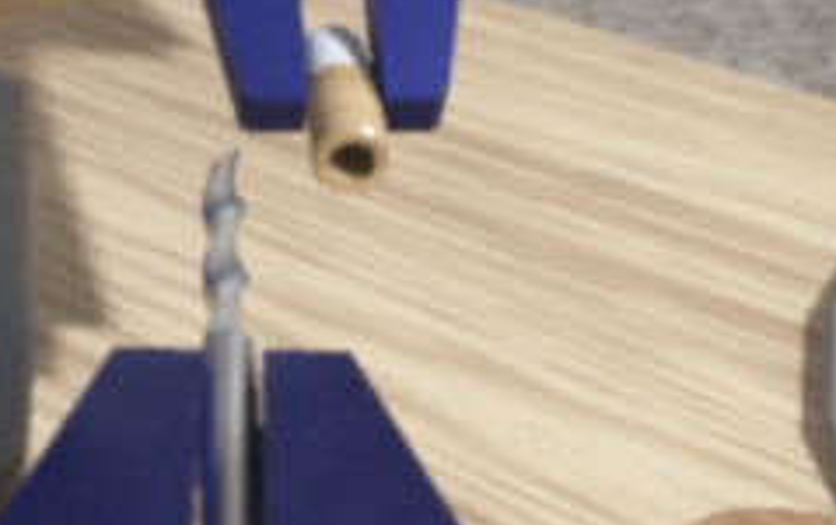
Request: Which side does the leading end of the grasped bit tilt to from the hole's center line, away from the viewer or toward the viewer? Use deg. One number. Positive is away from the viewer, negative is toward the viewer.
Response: 2

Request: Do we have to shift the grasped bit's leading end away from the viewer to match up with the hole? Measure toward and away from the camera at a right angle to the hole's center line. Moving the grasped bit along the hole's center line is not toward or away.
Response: Yes

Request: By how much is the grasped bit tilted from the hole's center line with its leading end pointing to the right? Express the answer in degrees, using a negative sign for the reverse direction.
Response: 1

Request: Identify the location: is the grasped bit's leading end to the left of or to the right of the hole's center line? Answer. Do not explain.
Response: Left

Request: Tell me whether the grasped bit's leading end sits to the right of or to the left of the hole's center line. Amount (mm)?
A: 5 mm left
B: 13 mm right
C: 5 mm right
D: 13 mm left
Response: D

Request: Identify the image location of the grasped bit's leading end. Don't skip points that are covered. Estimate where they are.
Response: [224, 165]

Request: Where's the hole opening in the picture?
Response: [352, 163]

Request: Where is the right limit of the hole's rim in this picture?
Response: [376, 160]

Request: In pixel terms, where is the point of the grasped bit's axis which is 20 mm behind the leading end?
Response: [226, 281]

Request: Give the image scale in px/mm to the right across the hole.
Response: 10.1

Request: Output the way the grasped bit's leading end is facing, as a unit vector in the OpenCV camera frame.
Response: [-0.03, -0.49, 0.87]

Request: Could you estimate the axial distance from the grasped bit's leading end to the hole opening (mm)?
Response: 1 mm

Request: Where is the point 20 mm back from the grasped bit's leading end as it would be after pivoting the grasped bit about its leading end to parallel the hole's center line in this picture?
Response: [231, 285]

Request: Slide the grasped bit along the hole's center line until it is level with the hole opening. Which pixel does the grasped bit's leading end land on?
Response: [224, 160]
